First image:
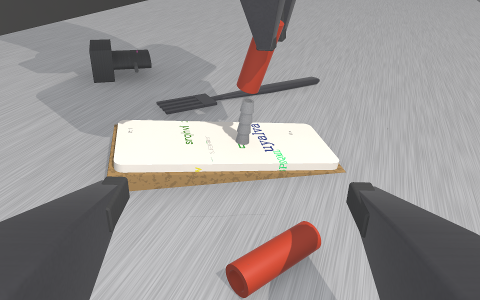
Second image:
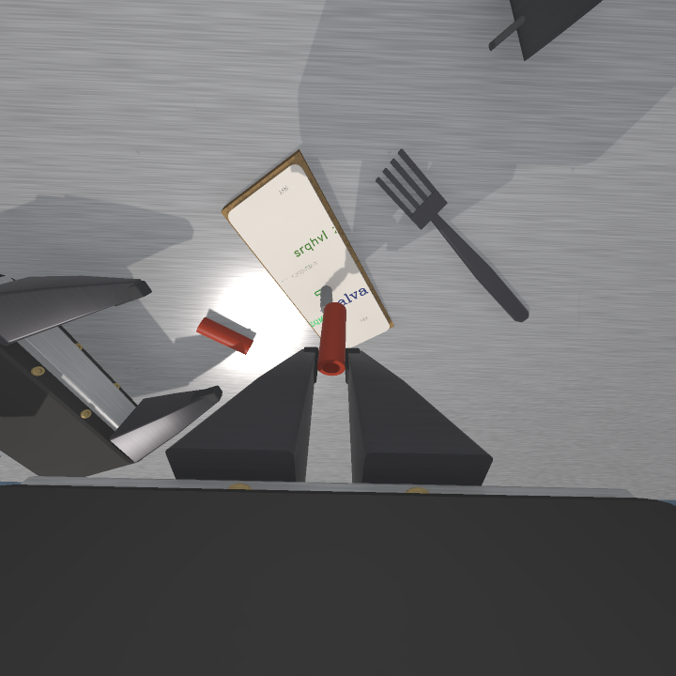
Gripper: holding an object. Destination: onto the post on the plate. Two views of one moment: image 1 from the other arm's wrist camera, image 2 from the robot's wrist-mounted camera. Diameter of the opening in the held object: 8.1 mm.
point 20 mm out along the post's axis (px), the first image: (254, 63)
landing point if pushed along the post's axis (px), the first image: (246, 96)
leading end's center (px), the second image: (335, 310)
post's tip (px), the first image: (248, 100)
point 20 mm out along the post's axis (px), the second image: (327, 330)

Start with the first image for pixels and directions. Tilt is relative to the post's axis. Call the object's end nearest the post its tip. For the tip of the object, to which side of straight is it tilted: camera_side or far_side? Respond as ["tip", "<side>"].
["tip", "far_side"]

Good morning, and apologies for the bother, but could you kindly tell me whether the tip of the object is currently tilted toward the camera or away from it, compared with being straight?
Away
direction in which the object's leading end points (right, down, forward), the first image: [-0.30, 0.75, 0.59]
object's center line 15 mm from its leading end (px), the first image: (256, 62)

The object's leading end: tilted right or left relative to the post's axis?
left

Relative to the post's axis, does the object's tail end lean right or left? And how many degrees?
10° right
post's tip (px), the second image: (326, 309)
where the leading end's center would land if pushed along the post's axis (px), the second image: (334, 305)
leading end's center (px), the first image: (247, 87)
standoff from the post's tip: 5.2 mm

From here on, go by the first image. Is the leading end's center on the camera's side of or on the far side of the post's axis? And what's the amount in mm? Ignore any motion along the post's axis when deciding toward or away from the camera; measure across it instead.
5.0 mm to the far side

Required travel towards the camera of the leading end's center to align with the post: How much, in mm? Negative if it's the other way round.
5.0
